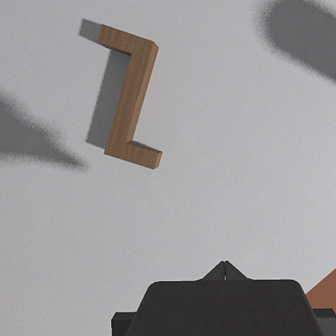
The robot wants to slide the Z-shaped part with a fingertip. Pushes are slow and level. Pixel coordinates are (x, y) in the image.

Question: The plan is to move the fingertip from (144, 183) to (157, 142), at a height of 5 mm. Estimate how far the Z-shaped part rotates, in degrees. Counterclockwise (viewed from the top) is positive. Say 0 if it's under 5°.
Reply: 13
